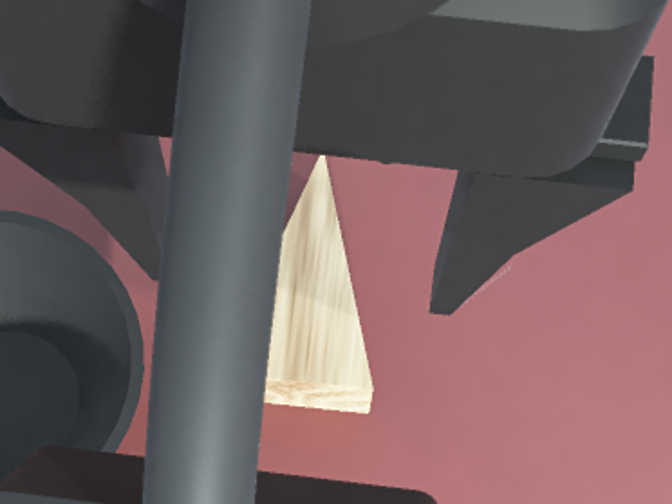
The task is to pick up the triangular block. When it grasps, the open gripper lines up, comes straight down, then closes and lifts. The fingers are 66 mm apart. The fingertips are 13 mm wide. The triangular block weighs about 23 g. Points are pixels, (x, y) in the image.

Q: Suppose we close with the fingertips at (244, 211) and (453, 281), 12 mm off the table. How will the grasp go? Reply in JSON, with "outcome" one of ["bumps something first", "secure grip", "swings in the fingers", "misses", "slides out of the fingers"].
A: {"outcome": "secure grip"}
